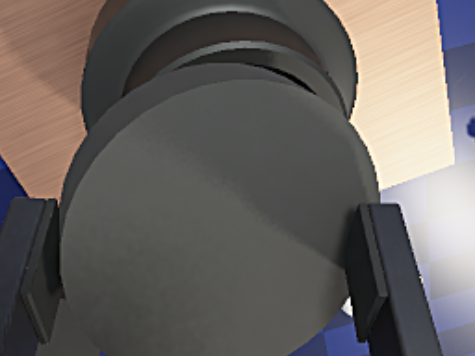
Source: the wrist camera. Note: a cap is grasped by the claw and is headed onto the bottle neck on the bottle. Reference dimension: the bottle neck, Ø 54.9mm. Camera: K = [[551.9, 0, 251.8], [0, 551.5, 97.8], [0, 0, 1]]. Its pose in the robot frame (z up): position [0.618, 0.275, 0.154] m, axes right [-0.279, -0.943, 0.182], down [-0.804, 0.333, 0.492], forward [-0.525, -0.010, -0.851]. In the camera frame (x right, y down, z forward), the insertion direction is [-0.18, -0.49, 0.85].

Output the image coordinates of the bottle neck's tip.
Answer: [238, 149]

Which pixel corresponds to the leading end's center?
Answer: [214, 206]

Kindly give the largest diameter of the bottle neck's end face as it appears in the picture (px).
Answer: 223 px

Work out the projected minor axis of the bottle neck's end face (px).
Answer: 180 px

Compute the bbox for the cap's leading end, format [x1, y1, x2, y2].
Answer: [59, 62, 344, 334]

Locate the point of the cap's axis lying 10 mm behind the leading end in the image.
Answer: [228, 229]

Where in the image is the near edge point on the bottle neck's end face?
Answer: [217, 51]

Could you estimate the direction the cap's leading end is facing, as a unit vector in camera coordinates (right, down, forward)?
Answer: [-0.33, -0.26, 0.91]

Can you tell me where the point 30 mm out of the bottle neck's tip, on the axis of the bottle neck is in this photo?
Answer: [263, 239]

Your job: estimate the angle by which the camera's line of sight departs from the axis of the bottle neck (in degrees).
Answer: 36°

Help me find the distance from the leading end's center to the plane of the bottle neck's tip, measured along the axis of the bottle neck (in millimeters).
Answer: 18.7 mm

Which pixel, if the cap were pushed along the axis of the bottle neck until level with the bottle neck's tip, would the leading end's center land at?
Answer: [204, 153]

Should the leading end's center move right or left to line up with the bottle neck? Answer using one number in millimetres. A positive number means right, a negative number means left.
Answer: 8.0

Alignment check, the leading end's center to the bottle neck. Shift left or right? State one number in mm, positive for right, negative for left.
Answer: 8.0

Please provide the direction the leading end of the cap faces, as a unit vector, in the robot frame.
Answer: [-0.17, 0.22, -0.96]

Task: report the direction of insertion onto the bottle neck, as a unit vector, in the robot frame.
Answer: [0.00, 0.00, -1.00]

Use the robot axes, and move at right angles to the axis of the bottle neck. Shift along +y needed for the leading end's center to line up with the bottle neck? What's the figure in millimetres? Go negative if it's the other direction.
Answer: -7.8

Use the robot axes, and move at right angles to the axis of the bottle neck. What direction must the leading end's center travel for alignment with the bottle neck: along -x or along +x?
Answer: -x

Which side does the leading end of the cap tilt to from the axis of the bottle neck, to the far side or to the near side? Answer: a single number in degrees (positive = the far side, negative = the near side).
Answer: 12

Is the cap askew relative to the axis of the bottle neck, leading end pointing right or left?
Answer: left
